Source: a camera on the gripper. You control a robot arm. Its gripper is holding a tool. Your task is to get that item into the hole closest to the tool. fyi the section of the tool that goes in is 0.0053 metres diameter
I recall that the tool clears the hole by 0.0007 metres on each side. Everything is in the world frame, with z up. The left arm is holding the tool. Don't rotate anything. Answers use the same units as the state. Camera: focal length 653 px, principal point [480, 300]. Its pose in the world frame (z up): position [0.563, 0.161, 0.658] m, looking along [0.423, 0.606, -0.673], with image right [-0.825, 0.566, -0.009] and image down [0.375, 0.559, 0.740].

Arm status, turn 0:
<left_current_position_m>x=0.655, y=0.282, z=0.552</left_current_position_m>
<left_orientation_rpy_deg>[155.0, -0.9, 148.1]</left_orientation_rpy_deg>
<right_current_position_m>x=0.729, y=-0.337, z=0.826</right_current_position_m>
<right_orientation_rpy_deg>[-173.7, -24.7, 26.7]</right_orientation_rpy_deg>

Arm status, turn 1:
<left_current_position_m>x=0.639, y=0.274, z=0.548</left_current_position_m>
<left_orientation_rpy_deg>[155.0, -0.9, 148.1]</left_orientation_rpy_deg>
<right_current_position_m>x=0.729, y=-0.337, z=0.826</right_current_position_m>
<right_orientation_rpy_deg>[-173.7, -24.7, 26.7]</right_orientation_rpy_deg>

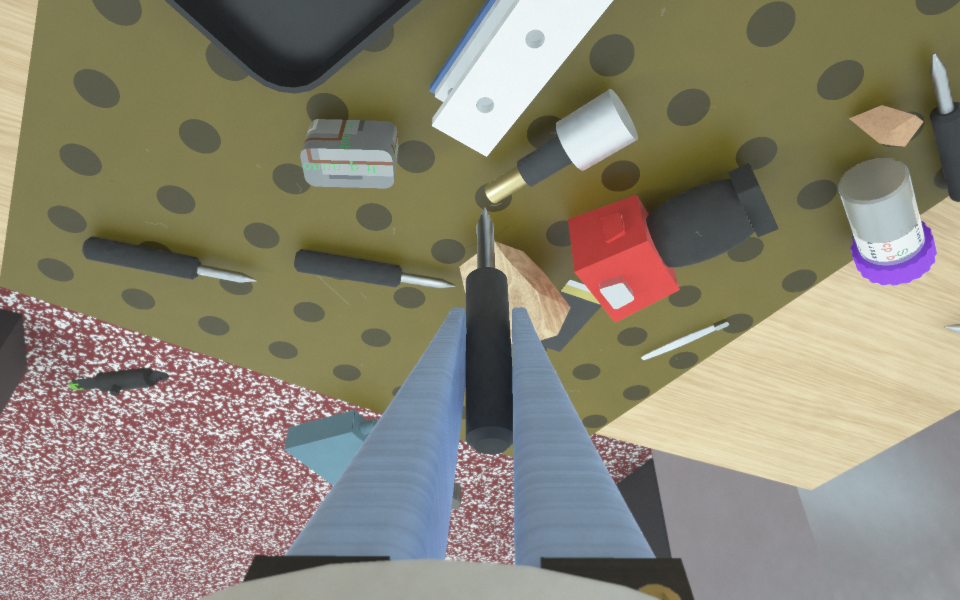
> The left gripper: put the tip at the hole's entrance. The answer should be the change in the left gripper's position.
x=-0.002, y=-0.004, z=-0.054
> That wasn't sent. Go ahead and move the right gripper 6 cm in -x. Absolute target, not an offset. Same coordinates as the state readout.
x=0.669, y=-0.337, z=0.826
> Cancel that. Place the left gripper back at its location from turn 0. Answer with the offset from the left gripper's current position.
x=0.016, y=0.008, z=0.004
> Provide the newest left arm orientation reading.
[155.0, -0.9, 148.1]
